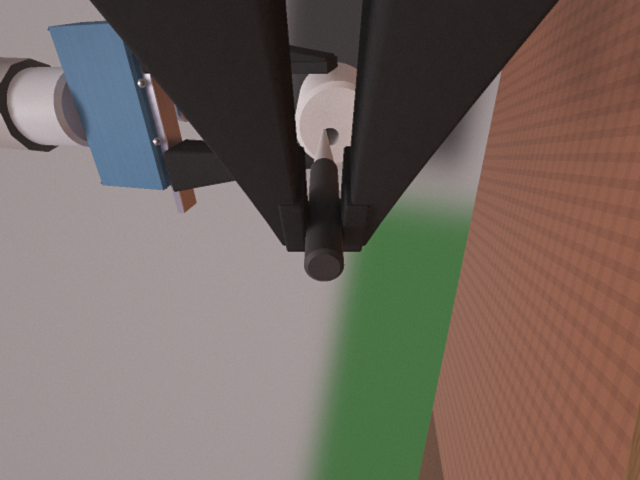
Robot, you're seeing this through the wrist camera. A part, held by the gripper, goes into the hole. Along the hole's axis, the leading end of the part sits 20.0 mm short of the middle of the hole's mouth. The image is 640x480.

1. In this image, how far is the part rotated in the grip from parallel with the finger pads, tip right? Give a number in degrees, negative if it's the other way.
0
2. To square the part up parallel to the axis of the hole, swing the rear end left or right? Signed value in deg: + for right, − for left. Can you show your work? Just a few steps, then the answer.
Tip at x=324, y=131
50 mm back along its center line: x=324, y=177
If it were straight, that would be at x=324, y=177
The difference has a component of 0.0 px left
At about 2.92 px/mm, that's 0.0 / 2.92 = 0.0 mm
Its rear end leans asin(0.0 / 50) = 0° that way
=> 0
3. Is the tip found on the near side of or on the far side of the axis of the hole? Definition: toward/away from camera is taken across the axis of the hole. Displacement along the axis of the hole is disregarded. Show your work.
Tip at x=324, y=131, hole at x=330, y=136
Gap along the axis ≈ 20.0 mm
Pushed straight in, it lands at x=324, y=117
Its miss has a component of 19.0 px to the near side
Scale that way ≈ 2.04 px/mm
Offset = 19.0 / 2.04 = 9.3 mm
=> Near side
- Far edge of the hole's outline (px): x=330, y=145
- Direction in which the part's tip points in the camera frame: [0.01, -0.53, 0.85]
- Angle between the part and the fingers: 56 degrees
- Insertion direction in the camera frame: [0.01, -0.53, 0.85]
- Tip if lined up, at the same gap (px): x=330, y=151
